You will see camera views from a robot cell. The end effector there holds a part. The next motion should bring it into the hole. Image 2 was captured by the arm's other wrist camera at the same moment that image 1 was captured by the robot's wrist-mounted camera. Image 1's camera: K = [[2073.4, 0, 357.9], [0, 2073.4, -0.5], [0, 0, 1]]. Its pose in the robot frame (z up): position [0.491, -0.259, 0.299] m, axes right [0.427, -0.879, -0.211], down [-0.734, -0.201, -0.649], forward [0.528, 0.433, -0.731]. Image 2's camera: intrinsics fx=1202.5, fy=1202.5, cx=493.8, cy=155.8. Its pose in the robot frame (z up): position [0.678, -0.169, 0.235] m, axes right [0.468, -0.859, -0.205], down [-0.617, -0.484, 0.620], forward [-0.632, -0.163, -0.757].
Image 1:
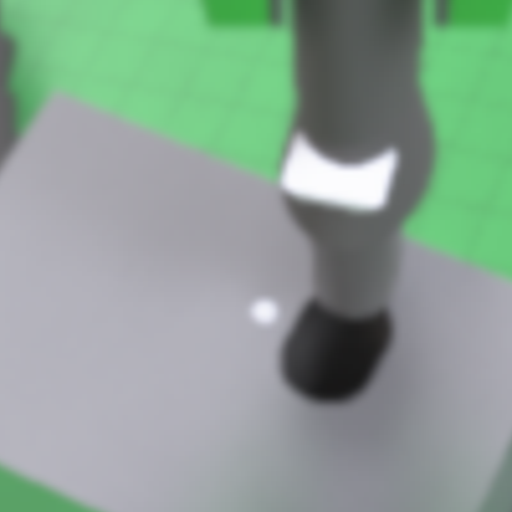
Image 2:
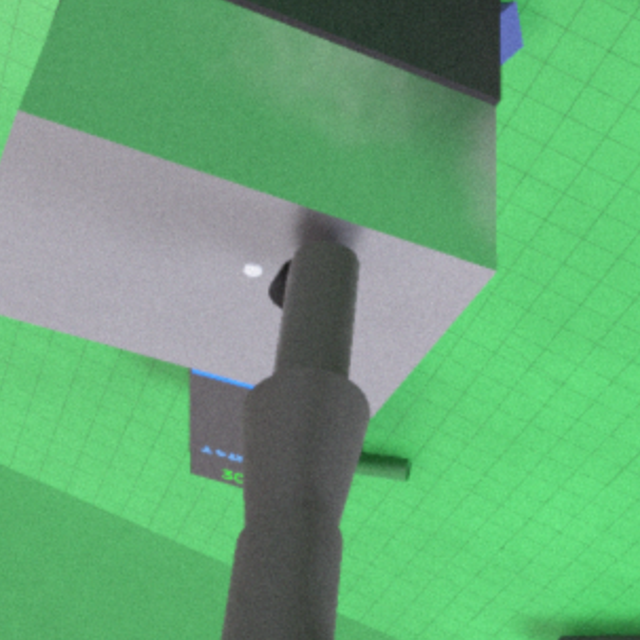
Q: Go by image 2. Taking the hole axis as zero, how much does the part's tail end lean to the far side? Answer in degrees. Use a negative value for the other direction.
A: 0
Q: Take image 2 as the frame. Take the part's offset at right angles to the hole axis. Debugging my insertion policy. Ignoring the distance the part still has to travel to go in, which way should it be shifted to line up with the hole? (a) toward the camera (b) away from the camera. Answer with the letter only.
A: b
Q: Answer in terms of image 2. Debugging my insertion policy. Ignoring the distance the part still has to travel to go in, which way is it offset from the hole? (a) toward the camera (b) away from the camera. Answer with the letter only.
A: a
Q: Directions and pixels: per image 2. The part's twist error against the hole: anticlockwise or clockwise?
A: The twist error is anticlockwise.
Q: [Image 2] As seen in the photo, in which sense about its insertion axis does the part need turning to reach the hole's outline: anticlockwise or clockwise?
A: clockwise
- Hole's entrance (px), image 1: (336, 344)
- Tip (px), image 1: (358, 267)
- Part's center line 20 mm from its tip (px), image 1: (358, 154)
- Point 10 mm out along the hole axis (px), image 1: (335, 293)
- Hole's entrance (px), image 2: (311, 286)
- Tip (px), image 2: (323, 269)
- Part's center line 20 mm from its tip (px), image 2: (304, 422)
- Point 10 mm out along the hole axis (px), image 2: (302, 356)
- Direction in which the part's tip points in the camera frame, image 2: [0.00, -0.72, 0.70]
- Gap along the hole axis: 3 mm
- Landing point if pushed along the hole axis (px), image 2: (326, 251)
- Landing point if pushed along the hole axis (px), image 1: (358, 280)
